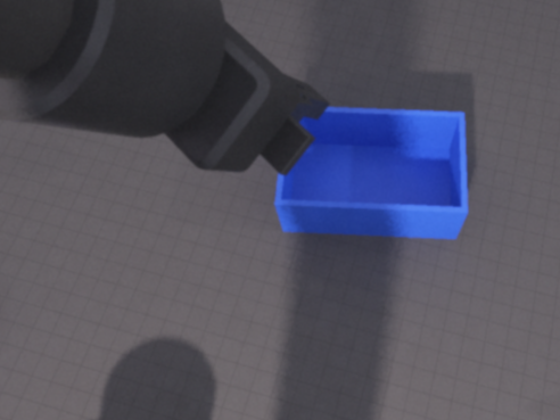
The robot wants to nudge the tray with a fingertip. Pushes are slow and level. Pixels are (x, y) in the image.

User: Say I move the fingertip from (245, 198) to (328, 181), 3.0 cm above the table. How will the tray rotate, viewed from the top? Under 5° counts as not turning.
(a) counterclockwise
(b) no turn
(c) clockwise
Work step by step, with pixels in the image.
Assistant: In the image, it goes mostly right.
The center of mass is at (371, 176). Projected to the push's height, it's at (372, 171).
The push's line passes through the center of mass.
Pushing right, through the center of mass, slides it with almost no turn.
Answer: b
